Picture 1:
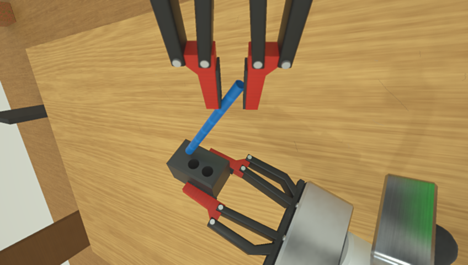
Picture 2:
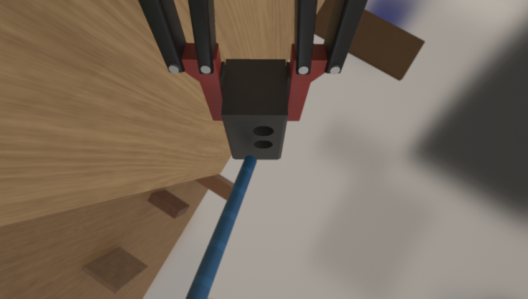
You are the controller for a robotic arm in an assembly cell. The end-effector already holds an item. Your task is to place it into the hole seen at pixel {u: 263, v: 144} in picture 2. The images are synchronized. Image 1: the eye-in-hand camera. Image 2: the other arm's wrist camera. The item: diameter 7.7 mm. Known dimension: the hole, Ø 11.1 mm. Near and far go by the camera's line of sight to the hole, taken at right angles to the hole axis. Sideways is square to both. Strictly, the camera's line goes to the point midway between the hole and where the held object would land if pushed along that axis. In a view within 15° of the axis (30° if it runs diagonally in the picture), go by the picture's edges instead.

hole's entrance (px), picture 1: (193, 163)
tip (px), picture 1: (189, 150)
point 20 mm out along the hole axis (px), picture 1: (190, 154)
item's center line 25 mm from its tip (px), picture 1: (198, 139)
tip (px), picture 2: (250, 160)
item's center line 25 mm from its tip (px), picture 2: (238, 190)
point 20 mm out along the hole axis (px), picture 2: (263, 177)
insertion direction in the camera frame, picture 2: [0.00, -0.91, 0.42]
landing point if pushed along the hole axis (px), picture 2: (251, 151)
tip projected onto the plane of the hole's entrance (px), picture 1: (190, 153)

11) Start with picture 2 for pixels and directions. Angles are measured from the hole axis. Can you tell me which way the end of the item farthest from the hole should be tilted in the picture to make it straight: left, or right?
Right

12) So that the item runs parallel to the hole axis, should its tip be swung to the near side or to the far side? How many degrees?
near side, 25°

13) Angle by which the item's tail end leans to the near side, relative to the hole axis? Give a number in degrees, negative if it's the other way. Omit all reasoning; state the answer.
25

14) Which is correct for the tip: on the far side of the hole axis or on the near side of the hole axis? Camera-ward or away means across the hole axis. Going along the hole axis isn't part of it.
far side

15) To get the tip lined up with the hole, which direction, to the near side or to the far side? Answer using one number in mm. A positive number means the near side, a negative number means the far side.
9.5
